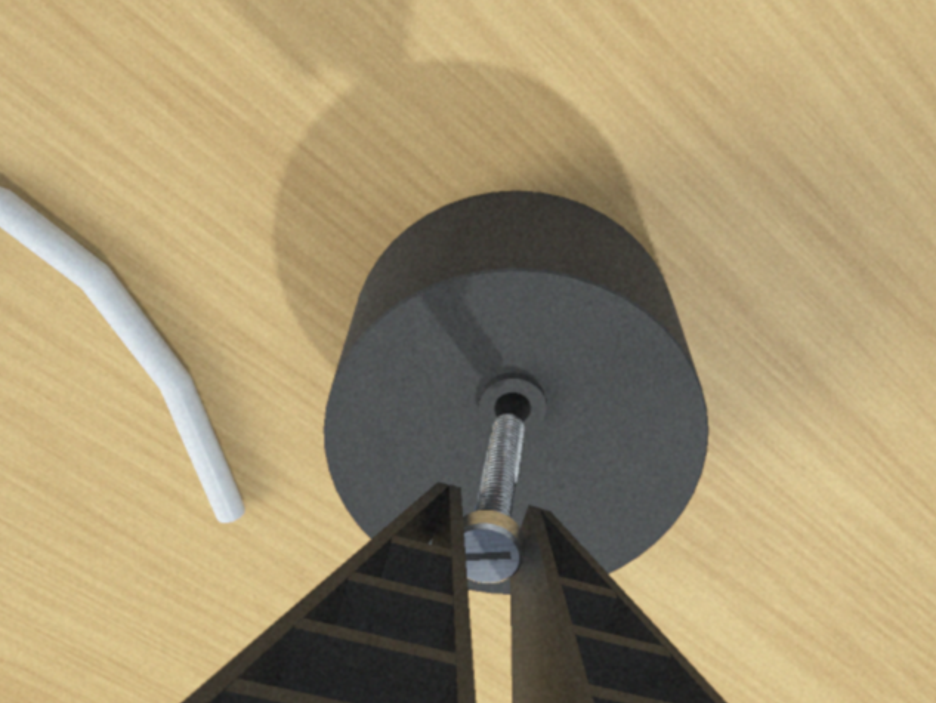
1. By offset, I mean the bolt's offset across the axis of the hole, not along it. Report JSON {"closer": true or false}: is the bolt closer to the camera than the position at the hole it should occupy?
{"closer": true}
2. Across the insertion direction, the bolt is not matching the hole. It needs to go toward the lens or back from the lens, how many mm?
Back from the lens, 1 mm.
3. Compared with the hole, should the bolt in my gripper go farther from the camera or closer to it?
It should go farther from the camera.
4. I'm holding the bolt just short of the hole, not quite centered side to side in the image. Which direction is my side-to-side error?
Leftward.
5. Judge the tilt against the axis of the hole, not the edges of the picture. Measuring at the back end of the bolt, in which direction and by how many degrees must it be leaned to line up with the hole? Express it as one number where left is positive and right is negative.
-5°
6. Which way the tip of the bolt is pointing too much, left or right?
It points too much to the right.
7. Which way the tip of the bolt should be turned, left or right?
It should be turned to the left.
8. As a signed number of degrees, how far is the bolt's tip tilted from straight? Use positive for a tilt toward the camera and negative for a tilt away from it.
-2°
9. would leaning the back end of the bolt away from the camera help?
yes
